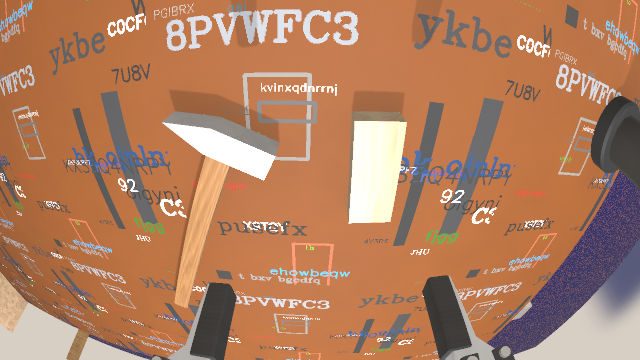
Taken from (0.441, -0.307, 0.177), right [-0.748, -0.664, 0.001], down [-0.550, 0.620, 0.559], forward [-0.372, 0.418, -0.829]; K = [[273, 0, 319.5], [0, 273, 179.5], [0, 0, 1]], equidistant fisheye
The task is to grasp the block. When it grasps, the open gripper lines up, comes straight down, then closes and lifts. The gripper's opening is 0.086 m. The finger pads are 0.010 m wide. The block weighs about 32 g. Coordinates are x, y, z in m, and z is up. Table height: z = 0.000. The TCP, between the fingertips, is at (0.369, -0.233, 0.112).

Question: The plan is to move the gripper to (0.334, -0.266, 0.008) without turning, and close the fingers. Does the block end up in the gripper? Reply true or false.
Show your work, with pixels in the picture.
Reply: Open fingertips: (332, 168) and (442, 164)
Their height above the table: 0.008 m
Way in: clear.
The fingers overlap it by 0.010 m from their tips.
Width at the pads: 0.033 m
Once gripped, the pads press on it head-on.
Weight: about 32 g
Center of mass: (373, 171), 0.003 m horizontally from the middle of where it's gripped
The pads can hold that.
Answer: true
